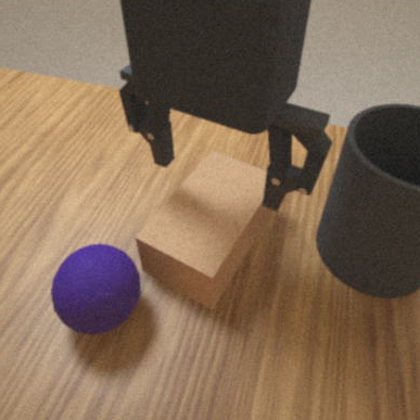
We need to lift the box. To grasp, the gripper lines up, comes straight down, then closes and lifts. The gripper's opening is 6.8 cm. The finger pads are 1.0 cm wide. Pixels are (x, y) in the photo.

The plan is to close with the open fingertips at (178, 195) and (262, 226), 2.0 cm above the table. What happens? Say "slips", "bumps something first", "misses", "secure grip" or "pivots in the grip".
secure grip
